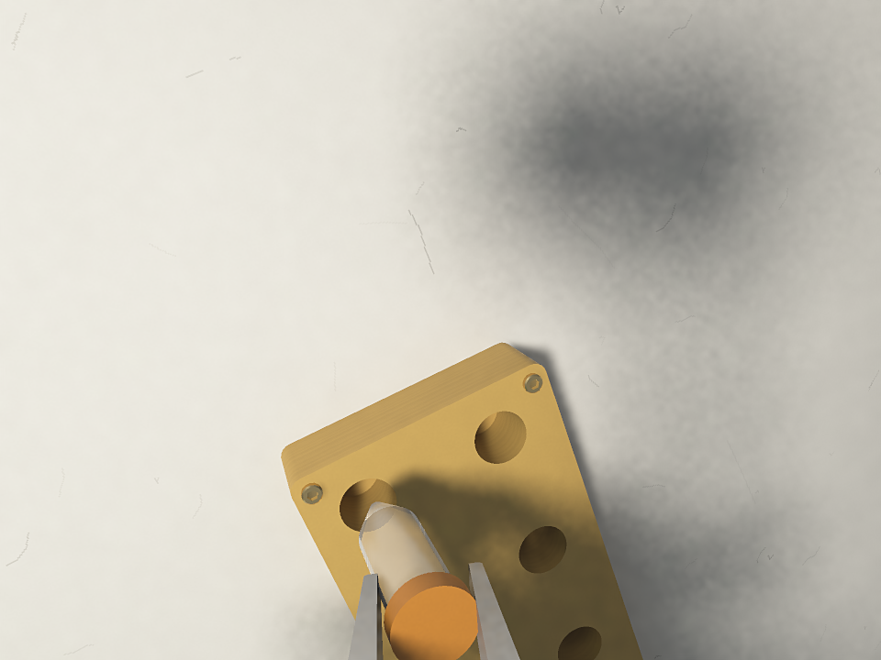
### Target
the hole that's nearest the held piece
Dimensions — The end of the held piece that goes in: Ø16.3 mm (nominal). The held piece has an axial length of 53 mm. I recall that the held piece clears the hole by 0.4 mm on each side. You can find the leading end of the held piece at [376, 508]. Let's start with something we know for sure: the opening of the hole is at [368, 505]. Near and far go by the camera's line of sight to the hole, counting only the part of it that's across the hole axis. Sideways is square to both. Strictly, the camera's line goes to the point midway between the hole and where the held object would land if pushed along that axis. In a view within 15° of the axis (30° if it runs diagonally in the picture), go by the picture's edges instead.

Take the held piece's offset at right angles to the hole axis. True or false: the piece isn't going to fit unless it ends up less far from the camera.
False
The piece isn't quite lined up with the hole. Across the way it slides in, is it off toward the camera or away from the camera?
toward
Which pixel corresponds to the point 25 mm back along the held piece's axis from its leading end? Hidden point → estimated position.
[400, 556]
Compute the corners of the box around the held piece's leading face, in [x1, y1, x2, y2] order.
[369, 501, 384, 515]
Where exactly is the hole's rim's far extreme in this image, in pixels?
[379, 528]
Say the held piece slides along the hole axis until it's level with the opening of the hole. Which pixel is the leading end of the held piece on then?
[366, 487]
